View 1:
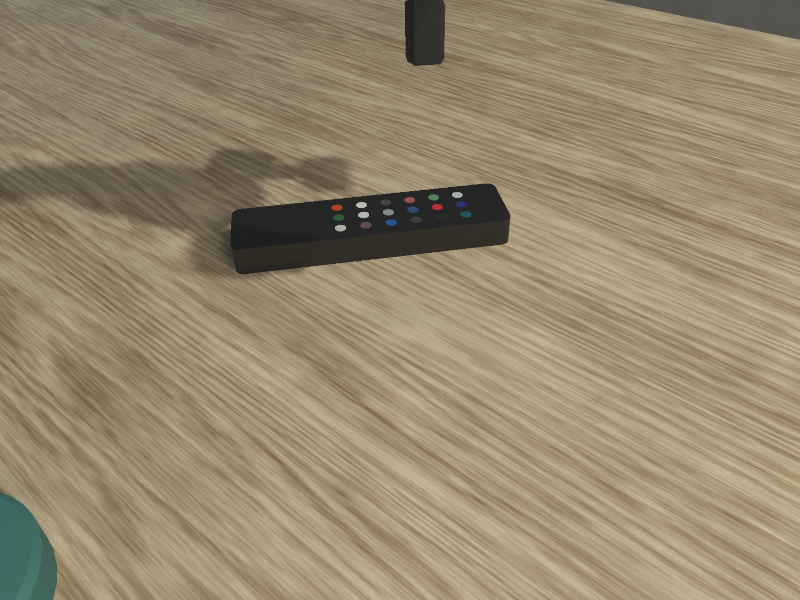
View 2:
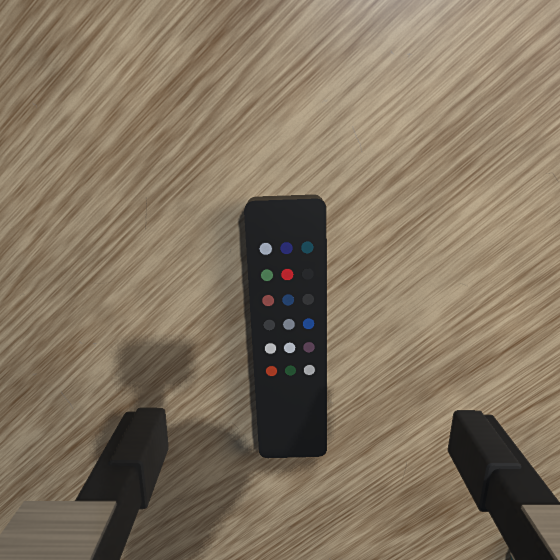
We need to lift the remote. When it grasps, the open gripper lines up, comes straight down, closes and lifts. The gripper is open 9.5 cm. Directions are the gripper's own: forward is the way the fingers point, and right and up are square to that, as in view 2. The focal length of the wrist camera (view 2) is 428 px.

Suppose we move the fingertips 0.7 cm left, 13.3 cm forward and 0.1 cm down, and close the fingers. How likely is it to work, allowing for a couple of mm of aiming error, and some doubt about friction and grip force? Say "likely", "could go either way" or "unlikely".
likely

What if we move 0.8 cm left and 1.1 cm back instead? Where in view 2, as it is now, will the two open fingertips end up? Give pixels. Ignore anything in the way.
(133, 451) and (437, 453)

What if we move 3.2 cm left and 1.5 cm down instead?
(78, 463) and (352, 465)

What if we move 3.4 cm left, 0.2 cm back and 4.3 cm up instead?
(40, 312) and (357, 315)
